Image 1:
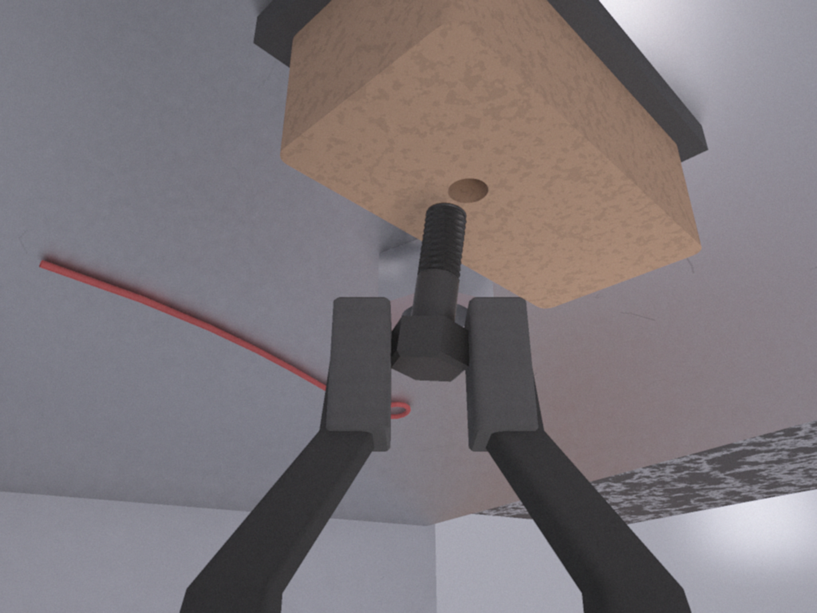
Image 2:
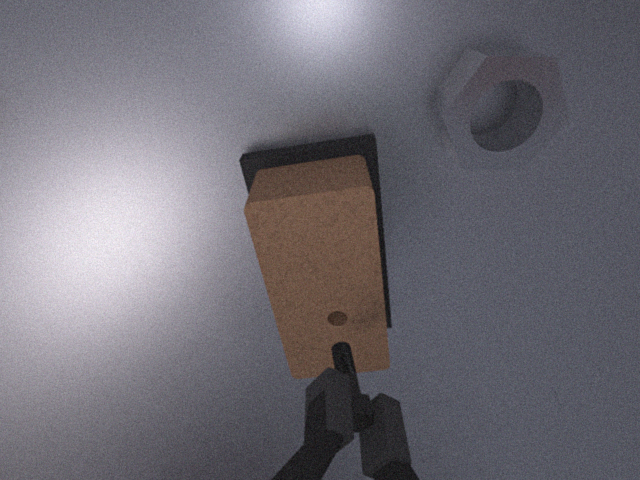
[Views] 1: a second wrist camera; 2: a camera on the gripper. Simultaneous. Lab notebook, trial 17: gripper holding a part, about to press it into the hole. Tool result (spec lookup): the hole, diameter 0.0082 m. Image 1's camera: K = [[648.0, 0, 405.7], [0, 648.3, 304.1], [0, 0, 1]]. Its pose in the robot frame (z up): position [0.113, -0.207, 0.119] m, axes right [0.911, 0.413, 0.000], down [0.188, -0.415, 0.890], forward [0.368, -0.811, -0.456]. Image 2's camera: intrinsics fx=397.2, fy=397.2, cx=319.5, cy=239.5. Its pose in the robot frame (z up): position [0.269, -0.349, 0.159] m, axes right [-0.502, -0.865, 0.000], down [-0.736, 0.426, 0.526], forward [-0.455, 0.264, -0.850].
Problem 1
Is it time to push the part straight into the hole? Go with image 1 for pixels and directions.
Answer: No. Tilt the part's rear end 8° right, pivoting on its tip. Move the part 4.4 mm right and 5.5 mm away from the camera. Then push it straight in.

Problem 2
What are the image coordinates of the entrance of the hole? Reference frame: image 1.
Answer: (468, 191)

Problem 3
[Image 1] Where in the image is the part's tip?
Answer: (446, 213)

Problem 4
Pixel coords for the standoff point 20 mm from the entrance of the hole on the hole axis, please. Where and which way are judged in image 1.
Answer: (472, 276)

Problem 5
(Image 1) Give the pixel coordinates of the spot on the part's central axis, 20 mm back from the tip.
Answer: (434, 307)

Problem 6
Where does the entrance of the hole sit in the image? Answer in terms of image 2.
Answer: (337, 318)

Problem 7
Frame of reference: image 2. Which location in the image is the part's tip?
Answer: (340, 347)

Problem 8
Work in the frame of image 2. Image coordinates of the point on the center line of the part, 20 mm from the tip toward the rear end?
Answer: (349, 392)

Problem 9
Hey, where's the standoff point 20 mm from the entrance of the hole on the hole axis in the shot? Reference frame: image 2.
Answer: (339, 356)

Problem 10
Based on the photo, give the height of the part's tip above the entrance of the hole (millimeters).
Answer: 9.1

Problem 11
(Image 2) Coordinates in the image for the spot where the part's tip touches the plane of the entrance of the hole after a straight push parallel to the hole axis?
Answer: (339, 331)

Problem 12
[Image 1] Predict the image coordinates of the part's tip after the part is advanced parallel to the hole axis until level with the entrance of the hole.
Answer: (445, 175)

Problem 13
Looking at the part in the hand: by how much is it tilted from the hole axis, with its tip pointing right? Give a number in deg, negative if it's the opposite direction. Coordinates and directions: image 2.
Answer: -7

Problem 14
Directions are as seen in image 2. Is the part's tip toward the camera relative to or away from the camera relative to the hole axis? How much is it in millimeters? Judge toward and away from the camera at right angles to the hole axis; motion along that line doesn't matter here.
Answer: 7.0 mm away

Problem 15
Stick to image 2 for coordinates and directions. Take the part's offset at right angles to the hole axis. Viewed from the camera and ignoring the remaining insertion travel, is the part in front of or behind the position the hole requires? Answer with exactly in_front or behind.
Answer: behind

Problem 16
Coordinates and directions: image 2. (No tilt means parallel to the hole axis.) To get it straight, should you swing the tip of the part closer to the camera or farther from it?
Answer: farther

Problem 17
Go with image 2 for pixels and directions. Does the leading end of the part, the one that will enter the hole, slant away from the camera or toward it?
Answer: toward
